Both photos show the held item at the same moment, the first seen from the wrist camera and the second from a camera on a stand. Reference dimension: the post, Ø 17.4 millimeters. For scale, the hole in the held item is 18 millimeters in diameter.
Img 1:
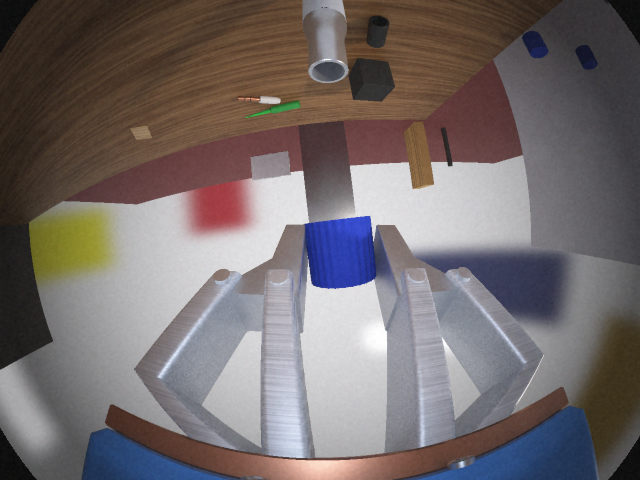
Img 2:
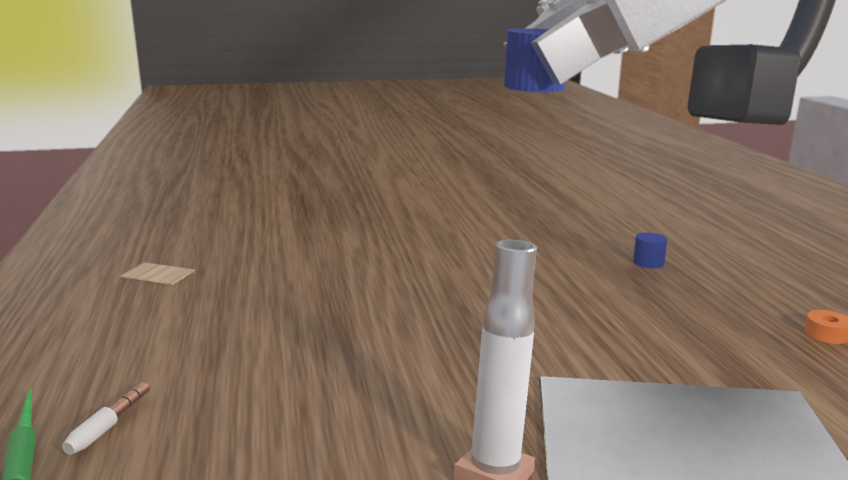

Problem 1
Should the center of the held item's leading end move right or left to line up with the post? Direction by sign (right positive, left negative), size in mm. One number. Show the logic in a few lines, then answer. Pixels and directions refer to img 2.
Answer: Leading end at (534, 87), post at (516, 245)
Gap along the axis ≈ 65.2 mm
Pushed straight on, it lands at (518, 245)
Its miss has a component of 2.5 px right
Scale that way ≈ 2.4 px/mm
Offset = 2.5 / 2.4 = 1.0 mm
Answer: -1.0
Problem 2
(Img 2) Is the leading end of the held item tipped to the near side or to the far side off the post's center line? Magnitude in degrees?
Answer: 6 degrees to the far side
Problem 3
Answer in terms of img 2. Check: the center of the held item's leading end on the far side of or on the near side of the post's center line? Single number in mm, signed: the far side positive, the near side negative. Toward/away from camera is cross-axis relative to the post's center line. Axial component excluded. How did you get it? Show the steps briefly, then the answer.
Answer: Img 2: leading end at (534, 87), post at (516, 245)
Img 1: leading end at (337, 219), post at (328, 72)
Let g be the gap along the axis, d the offset away from img 2's camera, and s the offset to the right in img 2
s ≈ 1.0 mm
In img 2 it looks 63.0 mm out along the axis: 0.97 g + 0.26 d = 63.0
In img 1 it looks 0.1 mm across the axis (right is positive): -0.91 d + 0.42 s = 0.1
Solving: g = 64.9 mm, d = 0.4 mm
Answer: +0.4
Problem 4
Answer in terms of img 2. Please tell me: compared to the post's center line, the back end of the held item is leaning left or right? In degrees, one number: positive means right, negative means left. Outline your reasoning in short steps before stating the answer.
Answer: Leading end at (534, 87)
20 mm back along its center line: (538, 35)
If it were straight, that would be at (539, 35)
The difference has a component of 1.1 px left
At about 2.59 px/mm, that's 1.1 / 2.59 = 0.4 mm
Its back end leans asin(0.4 / 20) = 1° that way, so its leading end points right
Answer: -1
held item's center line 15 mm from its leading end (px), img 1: (342, 261)
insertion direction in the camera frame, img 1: [-0.04, -1.00, -0.02]
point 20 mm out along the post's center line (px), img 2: (520, 198)
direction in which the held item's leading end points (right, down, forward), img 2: [-0.03, 0.94, 0.35]
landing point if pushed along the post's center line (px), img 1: (328, 70)
